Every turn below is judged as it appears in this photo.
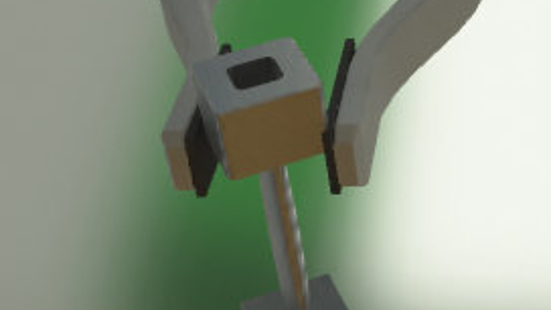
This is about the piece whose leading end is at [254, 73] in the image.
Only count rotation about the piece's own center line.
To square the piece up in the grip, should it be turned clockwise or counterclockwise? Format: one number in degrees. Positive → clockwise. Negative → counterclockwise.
27.1
